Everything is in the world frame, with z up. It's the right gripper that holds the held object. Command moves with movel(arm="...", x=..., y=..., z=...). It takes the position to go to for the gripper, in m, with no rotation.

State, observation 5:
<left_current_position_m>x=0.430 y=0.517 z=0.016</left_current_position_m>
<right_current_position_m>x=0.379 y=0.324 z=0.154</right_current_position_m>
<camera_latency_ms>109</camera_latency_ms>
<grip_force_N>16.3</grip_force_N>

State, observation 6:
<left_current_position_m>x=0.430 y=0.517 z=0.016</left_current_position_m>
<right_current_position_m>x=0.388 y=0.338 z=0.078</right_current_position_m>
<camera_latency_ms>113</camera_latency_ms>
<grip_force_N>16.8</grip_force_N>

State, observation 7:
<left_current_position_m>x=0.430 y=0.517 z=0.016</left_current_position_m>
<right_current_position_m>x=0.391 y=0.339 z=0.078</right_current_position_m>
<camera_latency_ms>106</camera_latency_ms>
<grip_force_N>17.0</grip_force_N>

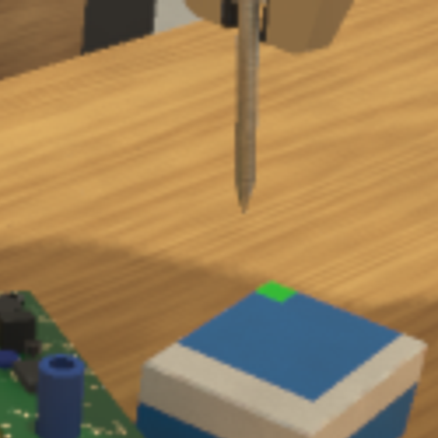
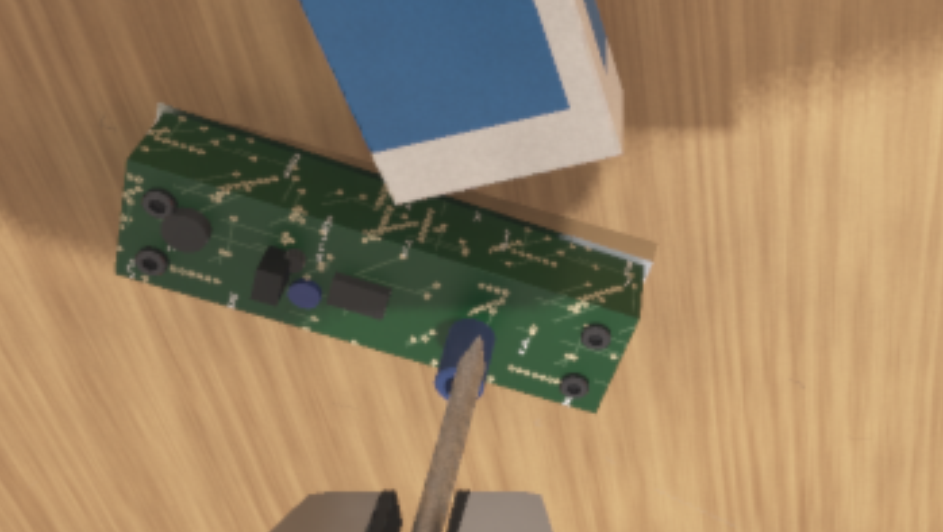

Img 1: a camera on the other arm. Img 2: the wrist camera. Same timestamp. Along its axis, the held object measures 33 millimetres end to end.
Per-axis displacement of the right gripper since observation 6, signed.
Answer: x=0.003 y=0.001 z=0.000
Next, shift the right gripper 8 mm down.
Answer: movel(arm="right", x=0.391, y=0.339, z=0.070)
